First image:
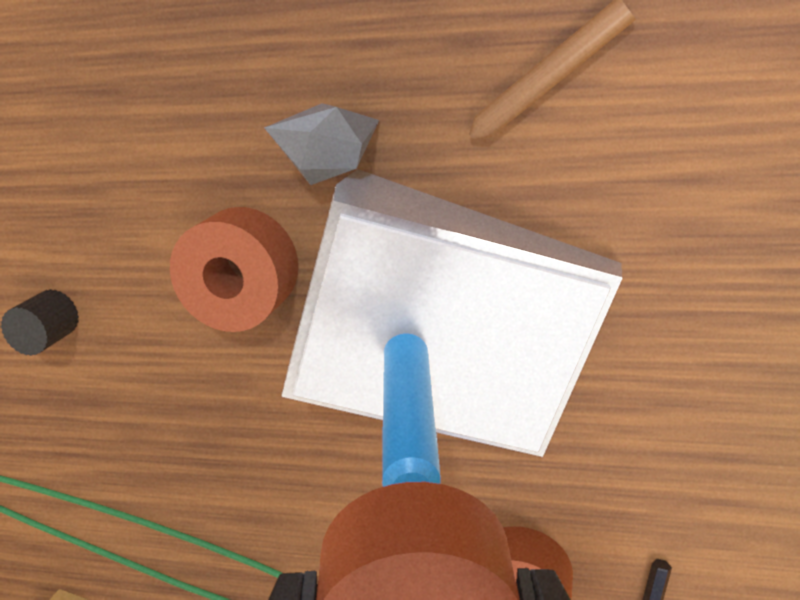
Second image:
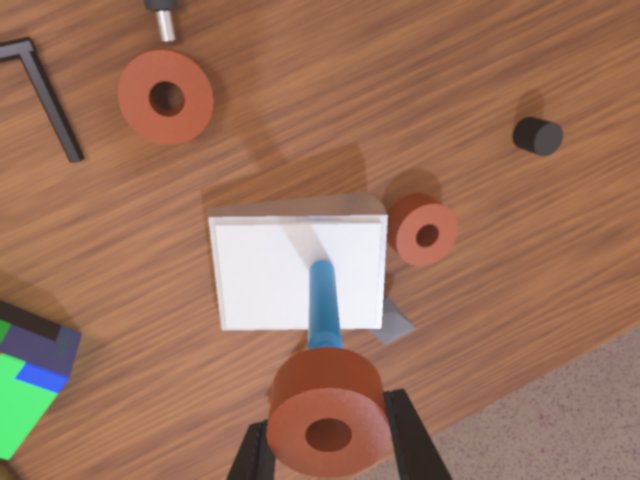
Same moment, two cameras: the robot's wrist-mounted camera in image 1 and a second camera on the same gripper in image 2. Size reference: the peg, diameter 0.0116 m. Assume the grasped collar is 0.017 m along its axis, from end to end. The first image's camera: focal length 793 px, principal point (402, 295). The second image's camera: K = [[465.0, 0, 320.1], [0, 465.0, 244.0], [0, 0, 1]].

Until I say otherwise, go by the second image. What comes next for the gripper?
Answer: It's lined up and straight, so push it straight on.
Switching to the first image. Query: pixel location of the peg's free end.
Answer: (411, 487)
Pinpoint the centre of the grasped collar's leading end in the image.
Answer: (414, 555)
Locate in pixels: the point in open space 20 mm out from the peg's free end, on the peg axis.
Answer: (414, 563)
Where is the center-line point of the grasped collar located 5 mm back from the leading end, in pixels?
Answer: (415, 576)
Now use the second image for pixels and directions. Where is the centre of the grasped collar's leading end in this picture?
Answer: (327, 390)
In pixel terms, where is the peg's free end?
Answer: (325, 349)
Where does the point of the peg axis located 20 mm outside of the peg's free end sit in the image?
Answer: (327, 393)
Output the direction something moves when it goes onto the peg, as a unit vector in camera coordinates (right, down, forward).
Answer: [-0.02, -0.43, 0.90]
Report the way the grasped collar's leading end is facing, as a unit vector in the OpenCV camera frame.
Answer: [-0.01, -0.43, 0.90]
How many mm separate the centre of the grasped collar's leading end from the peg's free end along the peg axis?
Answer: 19 mm
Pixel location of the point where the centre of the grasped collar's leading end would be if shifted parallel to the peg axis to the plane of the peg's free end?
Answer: (325, 350)
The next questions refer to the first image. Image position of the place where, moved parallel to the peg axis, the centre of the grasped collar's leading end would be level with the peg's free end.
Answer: (411, 486)
